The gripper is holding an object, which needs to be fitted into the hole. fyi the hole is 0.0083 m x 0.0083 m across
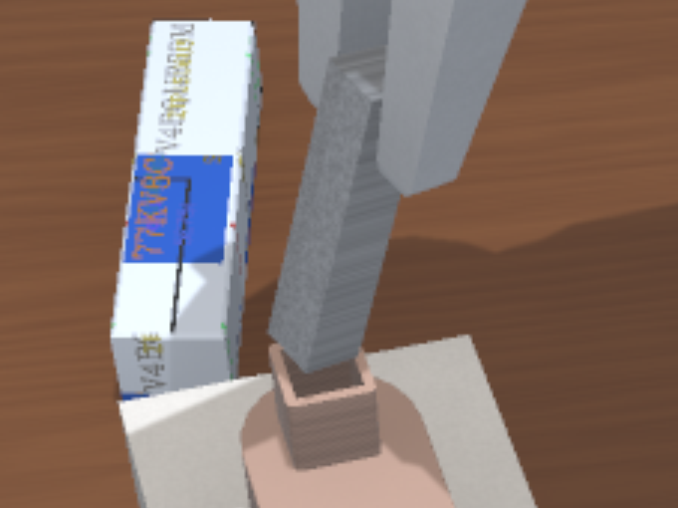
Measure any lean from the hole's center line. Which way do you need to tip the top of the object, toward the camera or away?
toward

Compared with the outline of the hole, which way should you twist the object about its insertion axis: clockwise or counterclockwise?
Twist it clockwise.

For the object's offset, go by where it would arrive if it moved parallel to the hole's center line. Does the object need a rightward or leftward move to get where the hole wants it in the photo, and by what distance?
Rightward, 0.8 mm

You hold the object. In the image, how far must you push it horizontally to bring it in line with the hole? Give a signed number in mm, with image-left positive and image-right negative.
-0.8 mm

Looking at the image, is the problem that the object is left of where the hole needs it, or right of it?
It's left of it.

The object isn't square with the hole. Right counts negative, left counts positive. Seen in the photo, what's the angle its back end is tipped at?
-15°

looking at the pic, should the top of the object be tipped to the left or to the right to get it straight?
left

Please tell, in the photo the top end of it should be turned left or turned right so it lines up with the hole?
left
